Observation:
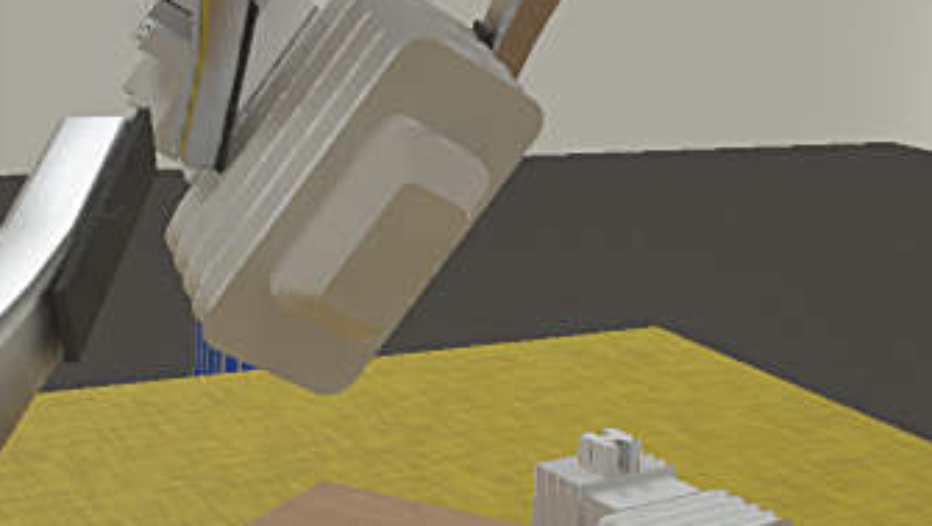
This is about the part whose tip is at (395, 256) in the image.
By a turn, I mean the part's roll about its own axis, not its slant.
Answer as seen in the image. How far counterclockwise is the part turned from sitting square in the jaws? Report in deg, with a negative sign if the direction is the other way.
-24
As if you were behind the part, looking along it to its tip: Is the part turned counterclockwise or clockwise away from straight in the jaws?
Counterclockwise
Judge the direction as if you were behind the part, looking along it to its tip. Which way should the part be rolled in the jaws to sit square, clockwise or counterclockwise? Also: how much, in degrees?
Clockwise, 24°
